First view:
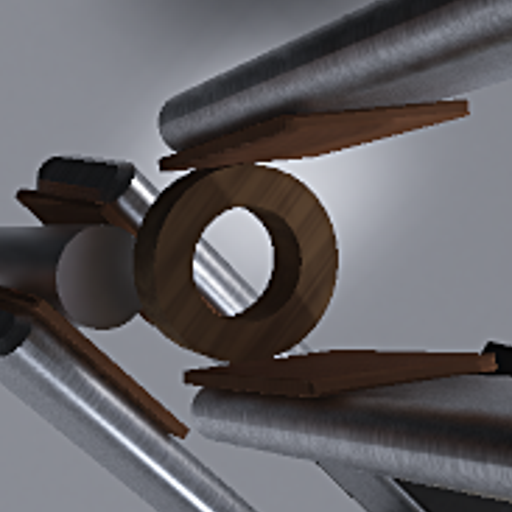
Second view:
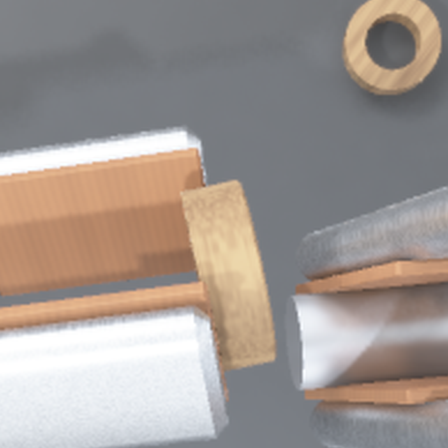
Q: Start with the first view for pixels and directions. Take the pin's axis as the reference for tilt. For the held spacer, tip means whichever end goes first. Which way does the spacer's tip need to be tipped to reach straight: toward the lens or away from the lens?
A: Toward the lens, by 7°.
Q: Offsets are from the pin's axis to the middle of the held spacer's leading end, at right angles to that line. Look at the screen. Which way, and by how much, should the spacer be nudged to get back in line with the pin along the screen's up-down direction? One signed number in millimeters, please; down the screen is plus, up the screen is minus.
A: +2.4 mm
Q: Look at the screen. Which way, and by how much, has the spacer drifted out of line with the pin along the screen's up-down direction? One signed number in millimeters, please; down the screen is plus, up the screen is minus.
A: -2.4 mm
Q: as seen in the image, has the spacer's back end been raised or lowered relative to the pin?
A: it's been lowered.
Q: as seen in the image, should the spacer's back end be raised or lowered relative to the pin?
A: it should be raised.
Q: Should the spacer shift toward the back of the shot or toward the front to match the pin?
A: Toward the front
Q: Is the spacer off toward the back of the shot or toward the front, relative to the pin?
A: Toward the back
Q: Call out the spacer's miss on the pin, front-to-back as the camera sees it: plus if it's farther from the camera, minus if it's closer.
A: +11.9 mm
